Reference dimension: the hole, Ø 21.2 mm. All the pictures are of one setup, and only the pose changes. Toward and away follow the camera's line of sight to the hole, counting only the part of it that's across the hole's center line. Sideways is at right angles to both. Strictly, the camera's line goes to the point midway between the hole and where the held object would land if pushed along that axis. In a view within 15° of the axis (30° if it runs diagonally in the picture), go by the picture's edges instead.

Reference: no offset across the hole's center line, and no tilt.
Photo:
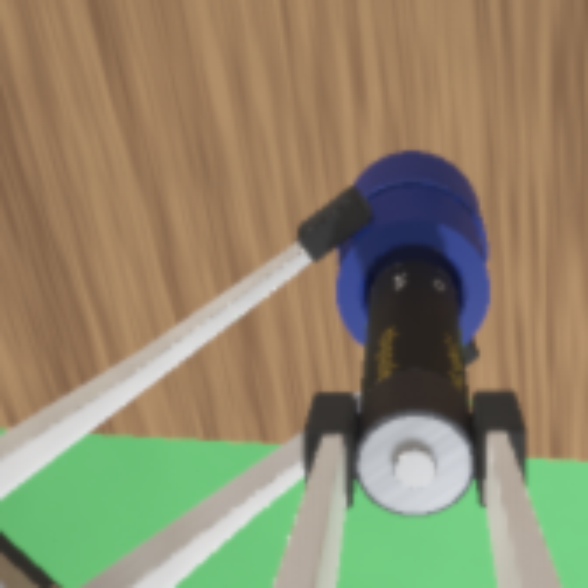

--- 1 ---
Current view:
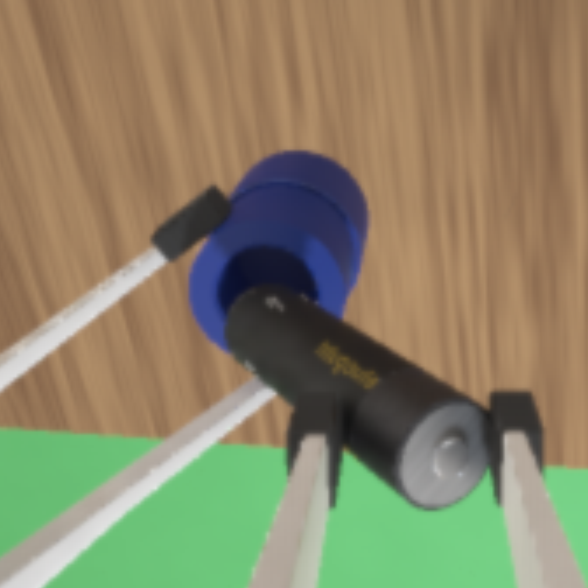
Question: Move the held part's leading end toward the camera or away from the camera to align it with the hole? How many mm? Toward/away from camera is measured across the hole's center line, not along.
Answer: 2 mm toward

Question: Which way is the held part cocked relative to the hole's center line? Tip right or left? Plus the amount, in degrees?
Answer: 29 degrees left
